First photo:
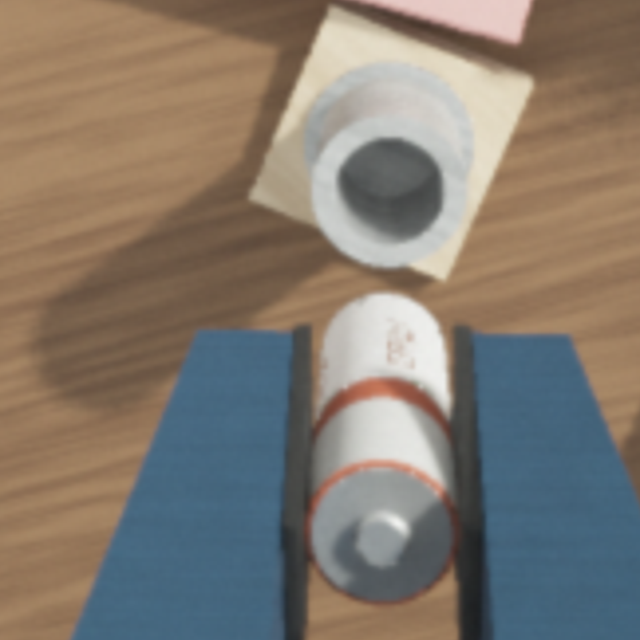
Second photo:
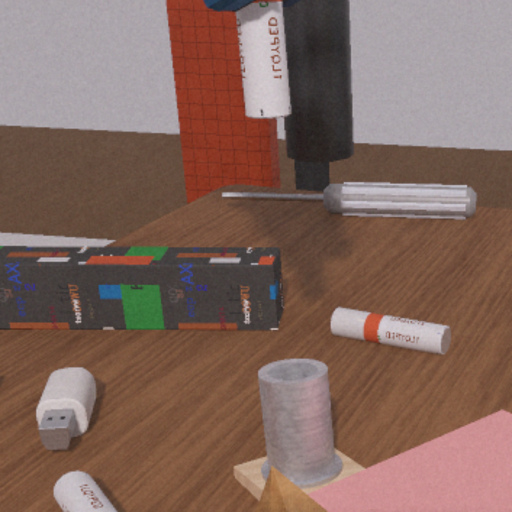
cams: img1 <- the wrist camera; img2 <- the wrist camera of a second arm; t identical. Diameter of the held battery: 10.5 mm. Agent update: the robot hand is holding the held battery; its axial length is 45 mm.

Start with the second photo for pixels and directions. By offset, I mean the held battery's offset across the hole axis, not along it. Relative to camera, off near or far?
Far
